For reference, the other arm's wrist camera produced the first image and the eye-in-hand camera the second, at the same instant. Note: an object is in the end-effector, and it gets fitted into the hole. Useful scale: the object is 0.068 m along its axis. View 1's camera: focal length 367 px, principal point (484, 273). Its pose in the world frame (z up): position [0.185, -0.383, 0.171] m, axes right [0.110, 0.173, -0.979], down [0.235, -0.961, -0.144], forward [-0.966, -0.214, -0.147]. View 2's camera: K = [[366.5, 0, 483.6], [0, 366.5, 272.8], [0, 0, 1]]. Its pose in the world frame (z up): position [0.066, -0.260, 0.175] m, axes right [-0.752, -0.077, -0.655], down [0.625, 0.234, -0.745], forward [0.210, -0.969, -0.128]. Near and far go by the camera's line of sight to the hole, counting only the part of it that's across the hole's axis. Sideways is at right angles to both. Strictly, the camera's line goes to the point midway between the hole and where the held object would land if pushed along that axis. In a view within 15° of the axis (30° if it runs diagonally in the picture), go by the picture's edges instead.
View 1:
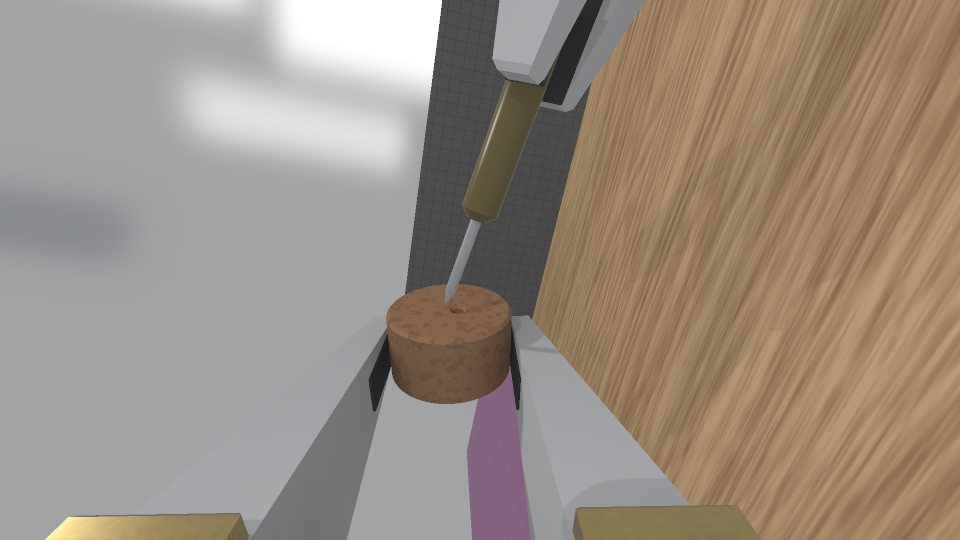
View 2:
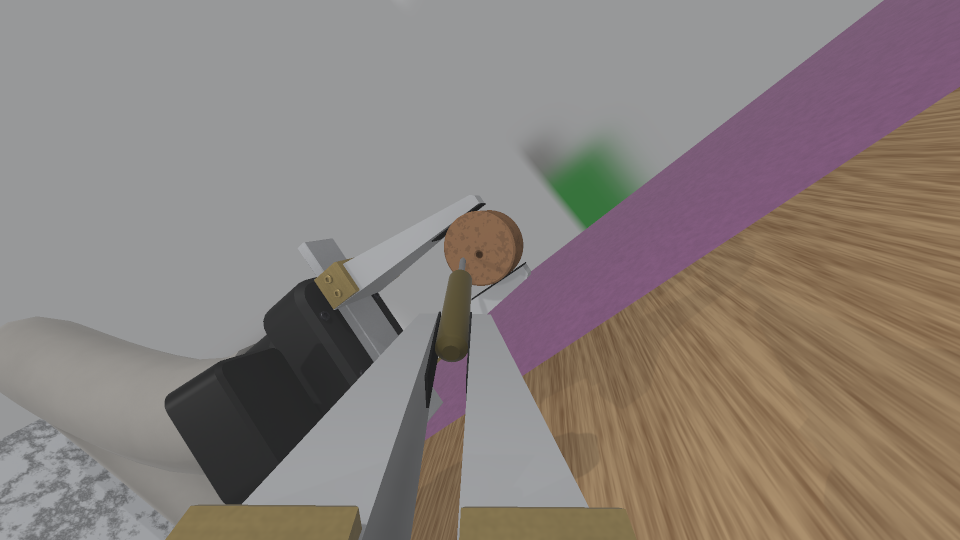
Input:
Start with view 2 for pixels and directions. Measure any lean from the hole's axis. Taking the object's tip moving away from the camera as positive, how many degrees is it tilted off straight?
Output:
12°
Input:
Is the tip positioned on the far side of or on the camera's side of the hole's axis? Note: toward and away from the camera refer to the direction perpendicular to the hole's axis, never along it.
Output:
far side
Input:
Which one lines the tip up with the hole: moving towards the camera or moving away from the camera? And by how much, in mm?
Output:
5.4 mm towards
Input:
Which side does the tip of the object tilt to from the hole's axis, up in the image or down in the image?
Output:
up
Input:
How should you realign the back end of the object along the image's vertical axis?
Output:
Tilt it up
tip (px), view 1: (445, 304)
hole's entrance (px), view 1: (458, 309)
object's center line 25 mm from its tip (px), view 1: (481, 205)
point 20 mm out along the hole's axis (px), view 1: (456, 234)
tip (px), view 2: (463, 257)
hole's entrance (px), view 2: (478, 255)
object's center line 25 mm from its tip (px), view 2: (460, 282)
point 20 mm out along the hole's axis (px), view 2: (462, 262)
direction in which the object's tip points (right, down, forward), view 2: [-0.01, -0.39, 0.92]
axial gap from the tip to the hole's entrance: 4.0 mm
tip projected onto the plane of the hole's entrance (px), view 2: (466, 256)
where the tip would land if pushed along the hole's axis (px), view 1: (446, 319)
